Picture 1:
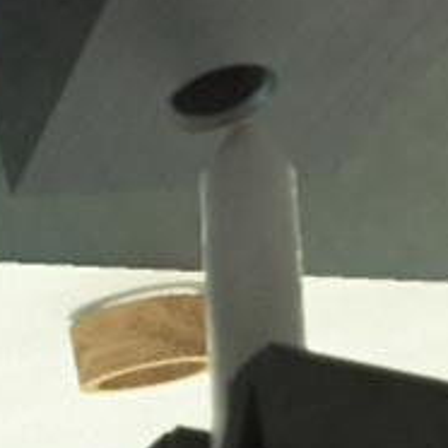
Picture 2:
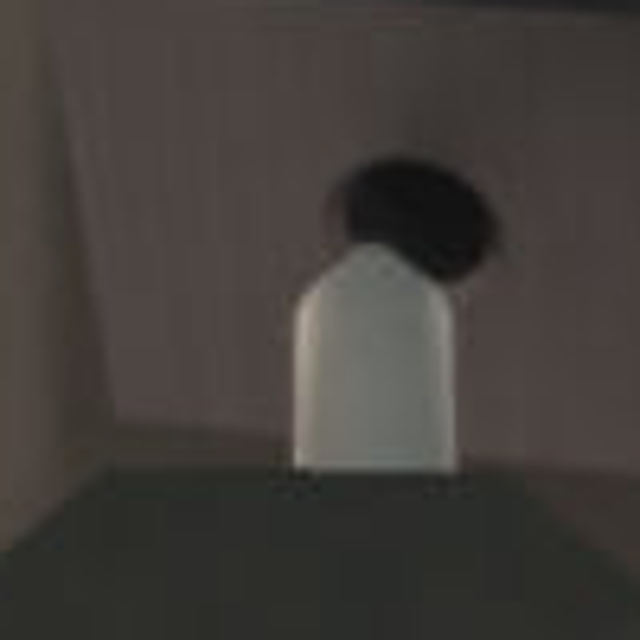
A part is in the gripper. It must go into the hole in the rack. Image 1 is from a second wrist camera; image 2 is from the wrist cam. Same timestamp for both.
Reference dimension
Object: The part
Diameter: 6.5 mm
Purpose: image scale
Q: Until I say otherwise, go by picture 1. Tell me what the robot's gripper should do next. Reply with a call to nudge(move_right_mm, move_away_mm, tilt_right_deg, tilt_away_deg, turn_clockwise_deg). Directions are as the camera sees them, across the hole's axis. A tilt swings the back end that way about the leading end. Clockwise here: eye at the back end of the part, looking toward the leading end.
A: nudge(-0.9, -0.8, 11, 11, 0)
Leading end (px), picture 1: [244, 132]
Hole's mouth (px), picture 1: [221, 99]
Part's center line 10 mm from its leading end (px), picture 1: [251, 256]
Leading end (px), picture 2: [372, 262]
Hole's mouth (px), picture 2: [413, 233]
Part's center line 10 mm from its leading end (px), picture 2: [375, 422]
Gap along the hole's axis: 2.5 mm
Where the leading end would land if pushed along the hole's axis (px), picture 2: [387, 227]
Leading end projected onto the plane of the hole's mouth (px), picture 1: [234, 100]
